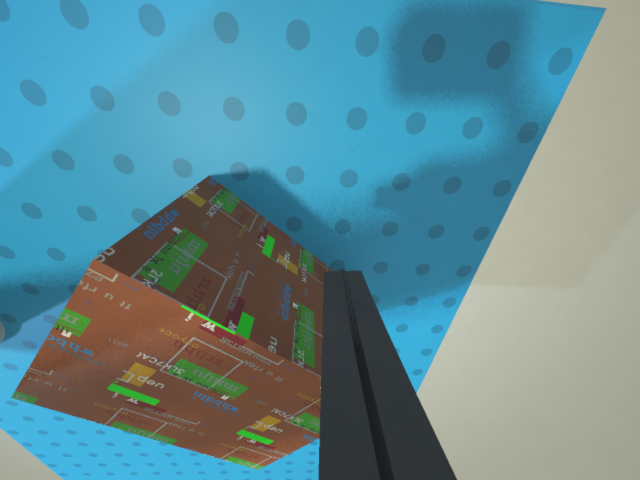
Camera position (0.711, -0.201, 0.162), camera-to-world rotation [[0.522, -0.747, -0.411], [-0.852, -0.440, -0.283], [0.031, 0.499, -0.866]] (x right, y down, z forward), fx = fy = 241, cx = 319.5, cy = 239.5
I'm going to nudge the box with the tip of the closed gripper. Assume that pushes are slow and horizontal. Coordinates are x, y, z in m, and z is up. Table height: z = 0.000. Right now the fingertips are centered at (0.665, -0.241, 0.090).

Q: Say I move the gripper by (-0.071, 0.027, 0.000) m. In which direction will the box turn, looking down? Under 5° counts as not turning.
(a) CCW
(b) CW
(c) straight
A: a
